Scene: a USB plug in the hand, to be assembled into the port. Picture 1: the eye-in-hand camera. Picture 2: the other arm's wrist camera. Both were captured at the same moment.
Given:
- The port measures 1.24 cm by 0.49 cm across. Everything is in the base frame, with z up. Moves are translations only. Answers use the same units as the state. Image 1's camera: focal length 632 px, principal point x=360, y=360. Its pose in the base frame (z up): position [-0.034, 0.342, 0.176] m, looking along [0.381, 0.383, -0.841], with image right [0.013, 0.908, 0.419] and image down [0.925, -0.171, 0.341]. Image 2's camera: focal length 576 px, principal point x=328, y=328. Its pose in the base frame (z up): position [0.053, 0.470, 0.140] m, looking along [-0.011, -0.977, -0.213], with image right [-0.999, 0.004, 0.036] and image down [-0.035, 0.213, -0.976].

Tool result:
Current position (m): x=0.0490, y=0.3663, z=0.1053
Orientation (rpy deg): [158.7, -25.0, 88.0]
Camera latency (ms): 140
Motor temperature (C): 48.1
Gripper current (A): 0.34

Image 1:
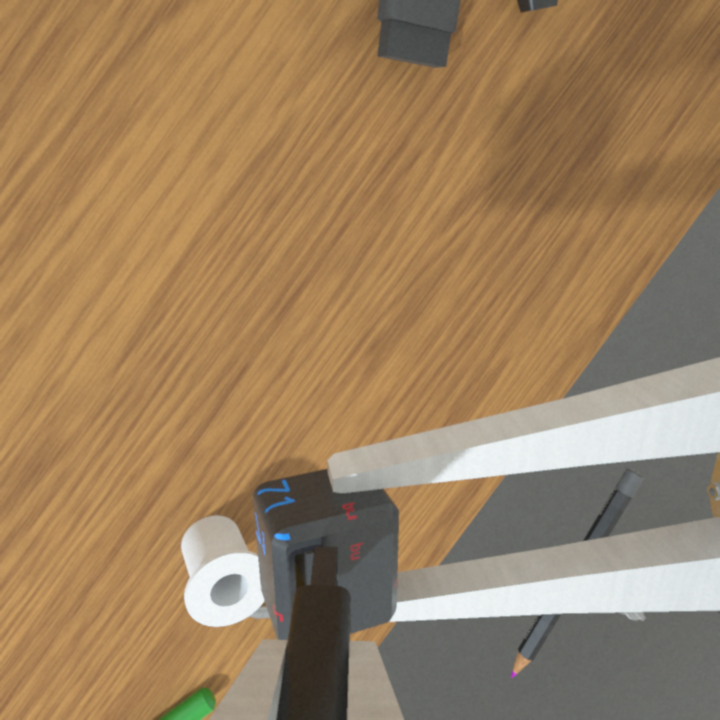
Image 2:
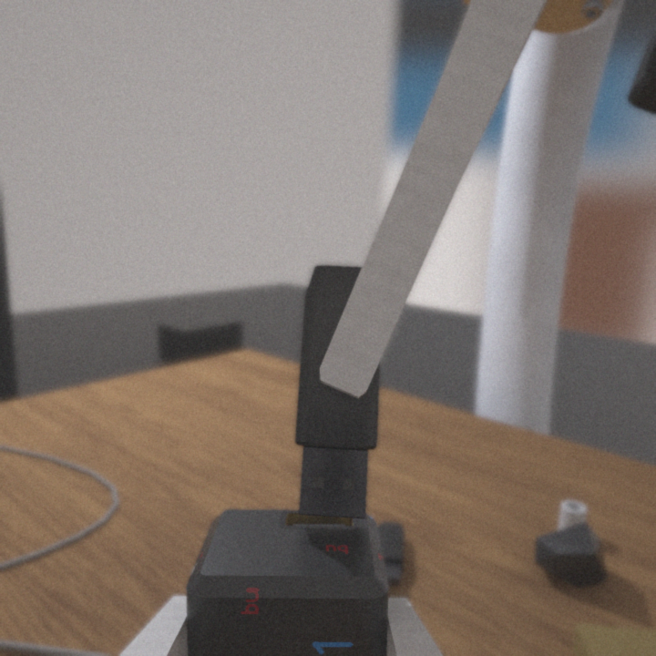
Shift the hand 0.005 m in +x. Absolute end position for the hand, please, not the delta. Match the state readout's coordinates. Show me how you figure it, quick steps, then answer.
Now at x=0.0490, y=0.3663, z=0.1053
Move by x=0.0050, y=0.0000, z=0.0000
x: 0.0490 + 0.0050 = 0.0540
y: 0.3663 + 0.0000 = 0.3663
z: 0.1053 + 0.0000 = 0.1053
Answer: x=0.0540, y=0.3663, z=0.1053
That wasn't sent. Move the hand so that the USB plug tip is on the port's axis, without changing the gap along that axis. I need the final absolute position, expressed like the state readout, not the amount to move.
x=0.0513, y=0.3632, z=0.1051
